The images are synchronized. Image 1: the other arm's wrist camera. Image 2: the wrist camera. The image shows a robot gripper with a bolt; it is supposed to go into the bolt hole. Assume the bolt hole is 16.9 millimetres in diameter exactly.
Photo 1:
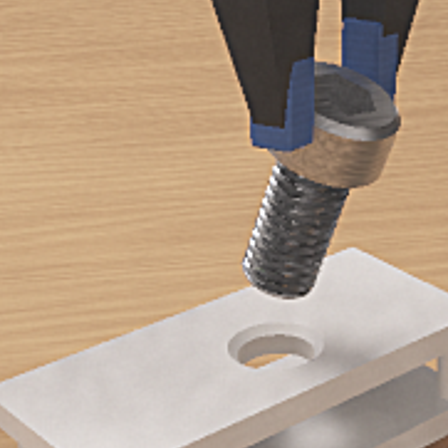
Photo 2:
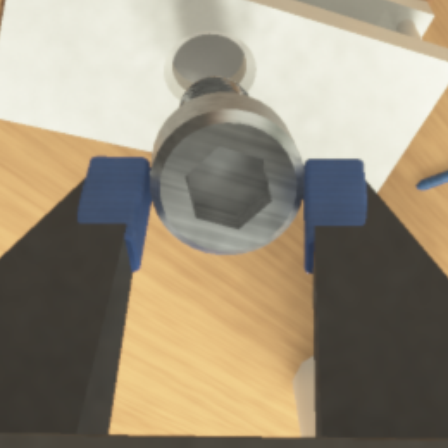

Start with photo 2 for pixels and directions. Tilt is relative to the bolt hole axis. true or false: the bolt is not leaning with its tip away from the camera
false
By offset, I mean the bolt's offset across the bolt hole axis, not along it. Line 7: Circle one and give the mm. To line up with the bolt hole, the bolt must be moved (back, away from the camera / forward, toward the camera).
Back, away from the camera, 1.5 mm
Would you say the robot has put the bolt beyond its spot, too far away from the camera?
No
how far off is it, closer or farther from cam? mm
closer, 1.5 mm
